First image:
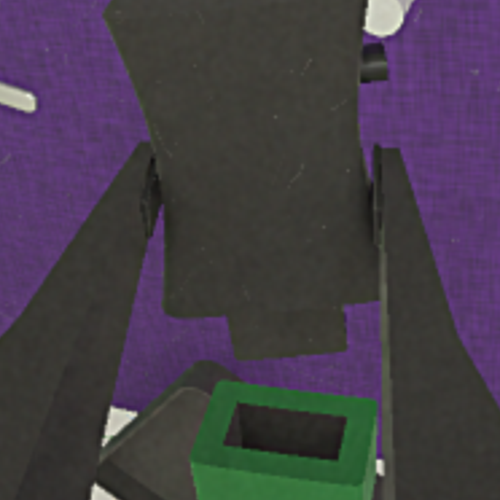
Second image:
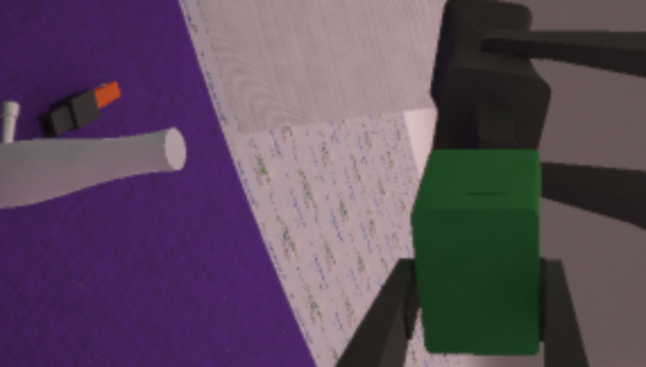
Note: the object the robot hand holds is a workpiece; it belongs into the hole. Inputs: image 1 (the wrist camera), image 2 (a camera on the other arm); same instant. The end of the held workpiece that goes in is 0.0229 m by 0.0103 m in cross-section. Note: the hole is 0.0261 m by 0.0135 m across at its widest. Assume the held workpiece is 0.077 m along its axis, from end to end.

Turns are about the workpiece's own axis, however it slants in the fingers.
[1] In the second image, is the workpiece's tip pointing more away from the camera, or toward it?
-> Toward

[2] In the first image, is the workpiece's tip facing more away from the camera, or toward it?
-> Away

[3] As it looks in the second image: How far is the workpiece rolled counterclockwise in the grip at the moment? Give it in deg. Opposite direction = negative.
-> -3
